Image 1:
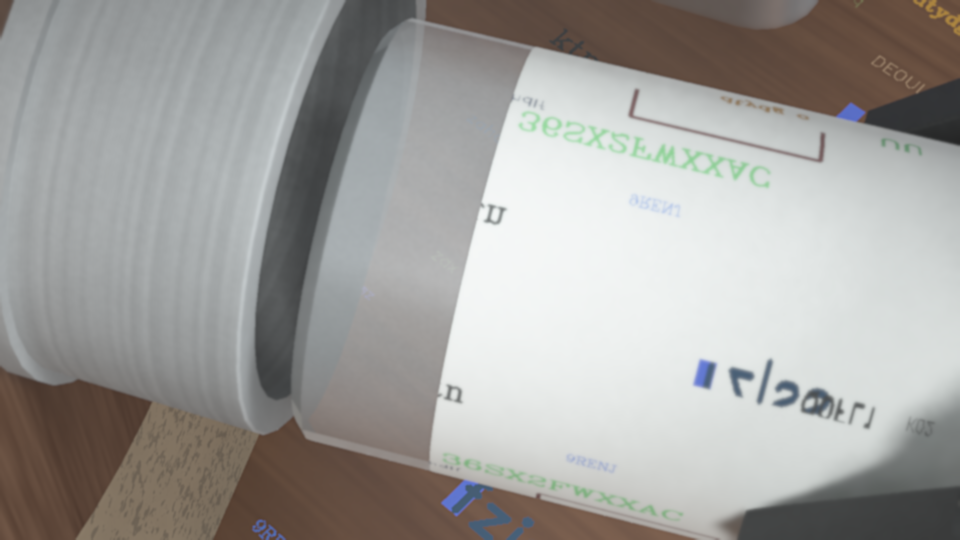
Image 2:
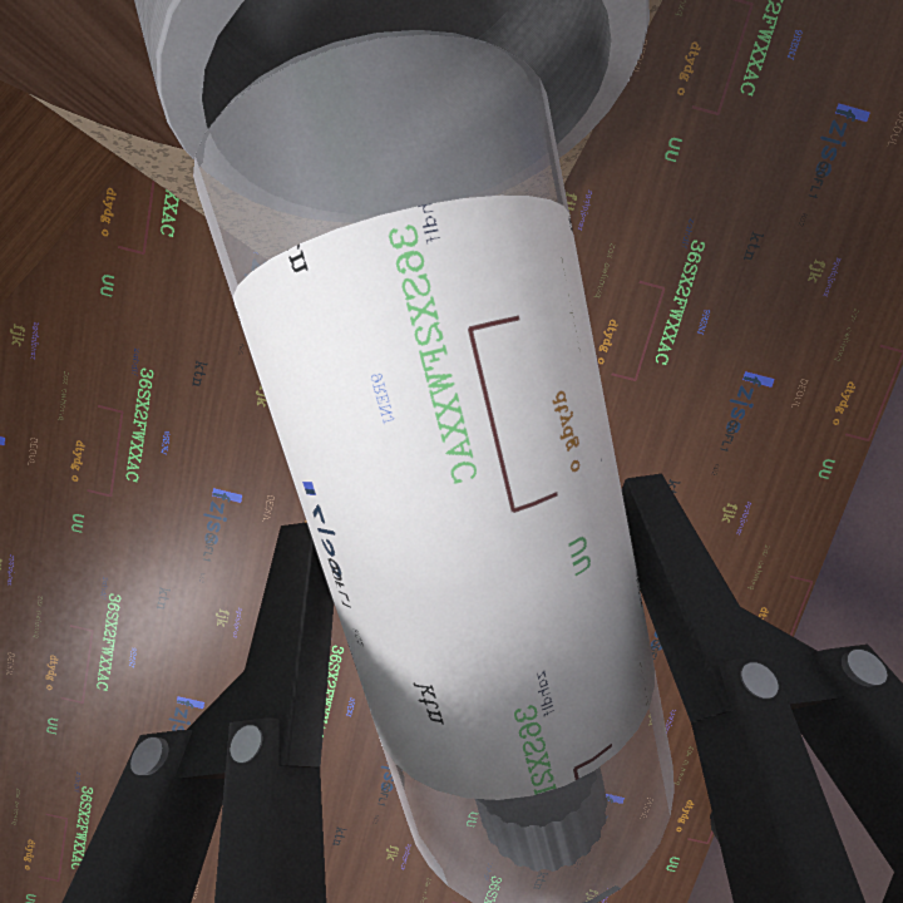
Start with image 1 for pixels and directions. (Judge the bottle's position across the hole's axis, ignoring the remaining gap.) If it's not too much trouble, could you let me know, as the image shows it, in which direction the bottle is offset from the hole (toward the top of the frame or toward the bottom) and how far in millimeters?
Toward the bottom of the frame, 6.7 mm
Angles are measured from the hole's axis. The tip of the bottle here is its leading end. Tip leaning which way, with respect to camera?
Toward the camera.
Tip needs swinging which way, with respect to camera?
Away from the camera.
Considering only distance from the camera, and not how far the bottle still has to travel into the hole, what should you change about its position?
Move it farther from the camera
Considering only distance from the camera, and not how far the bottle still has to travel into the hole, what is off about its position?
It is too close to the camera
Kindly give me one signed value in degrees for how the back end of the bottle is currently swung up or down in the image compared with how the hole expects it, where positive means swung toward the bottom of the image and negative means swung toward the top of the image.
-2°
